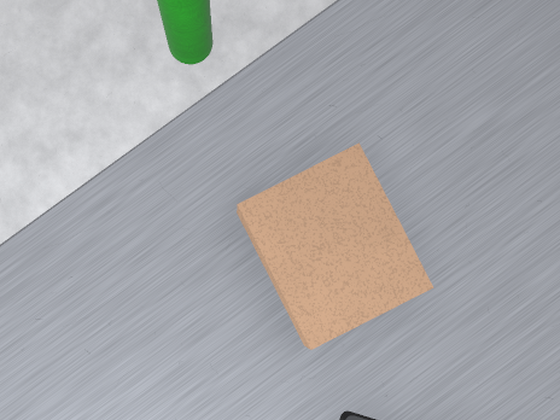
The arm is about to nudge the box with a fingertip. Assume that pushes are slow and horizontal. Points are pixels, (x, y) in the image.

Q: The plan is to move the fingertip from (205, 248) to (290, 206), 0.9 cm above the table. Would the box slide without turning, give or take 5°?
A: No.
